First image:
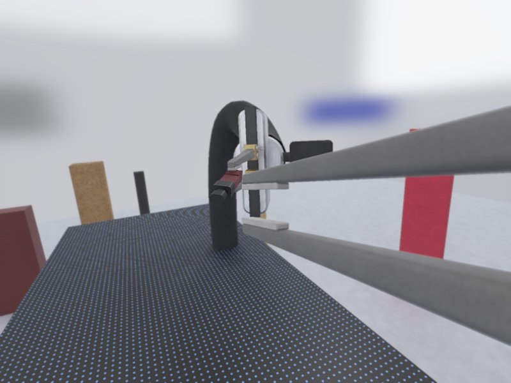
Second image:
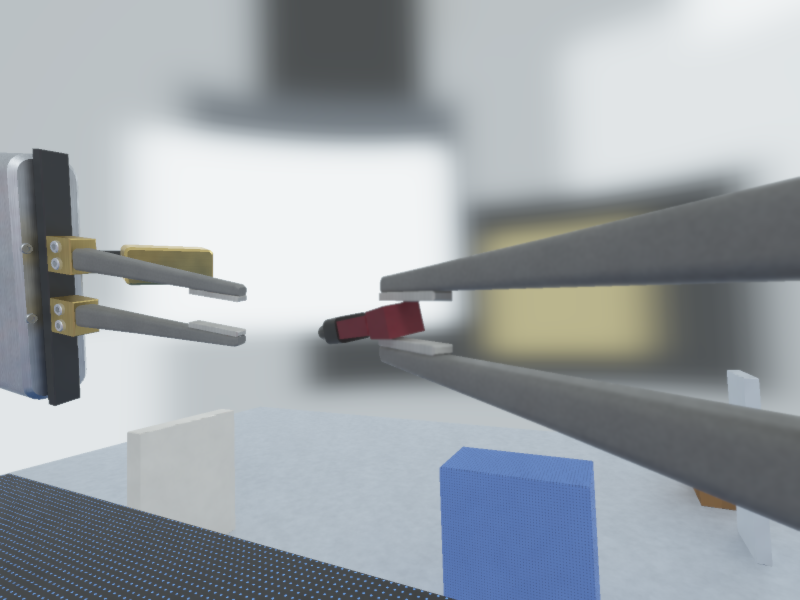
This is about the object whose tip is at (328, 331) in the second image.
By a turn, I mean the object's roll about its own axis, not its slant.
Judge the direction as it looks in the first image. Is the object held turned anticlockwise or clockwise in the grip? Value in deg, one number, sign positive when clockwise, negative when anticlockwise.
+8.8

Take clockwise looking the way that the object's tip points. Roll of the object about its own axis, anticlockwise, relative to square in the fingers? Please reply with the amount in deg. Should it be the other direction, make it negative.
+8.8

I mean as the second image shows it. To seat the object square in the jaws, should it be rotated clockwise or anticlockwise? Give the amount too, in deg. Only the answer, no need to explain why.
8.8 degrees clockwise
